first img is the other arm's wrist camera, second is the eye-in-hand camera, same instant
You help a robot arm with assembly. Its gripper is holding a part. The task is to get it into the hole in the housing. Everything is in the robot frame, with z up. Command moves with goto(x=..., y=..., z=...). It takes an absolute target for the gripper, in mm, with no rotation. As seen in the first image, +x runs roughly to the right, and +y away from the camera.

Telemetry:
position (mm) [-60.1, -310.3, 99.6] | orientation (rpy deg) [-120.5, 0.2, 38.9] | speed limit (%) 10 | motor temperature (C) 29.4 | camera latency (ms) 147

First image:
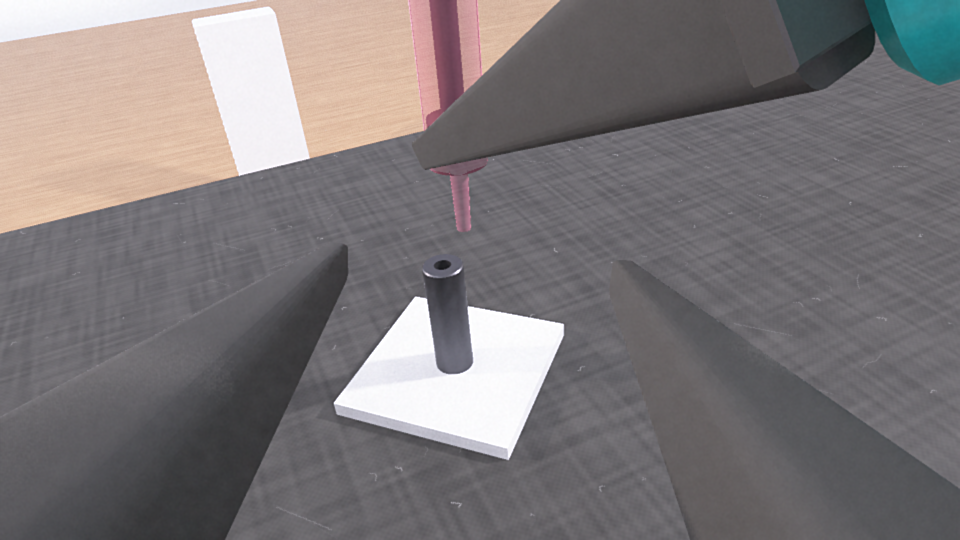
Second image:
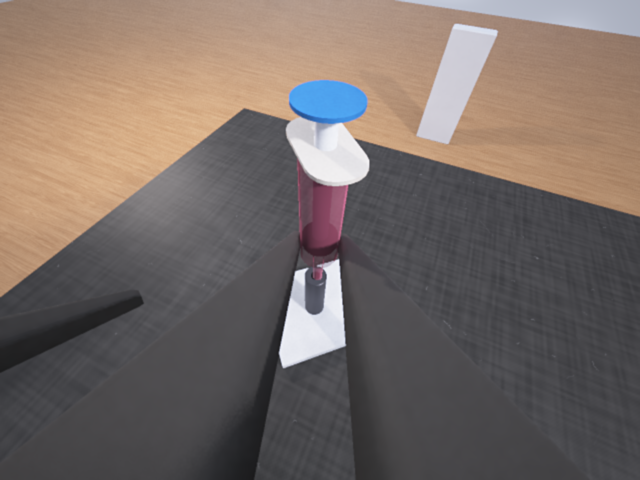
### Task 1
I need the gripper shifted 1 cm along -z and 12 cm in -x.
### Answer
goto(x=-180.1, y=-310.3, z=89.6)
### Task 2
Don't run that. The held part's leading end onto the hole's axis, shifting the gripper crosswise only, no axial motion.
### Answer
goto(x=-68.6, y=-301.9, z=99.6)
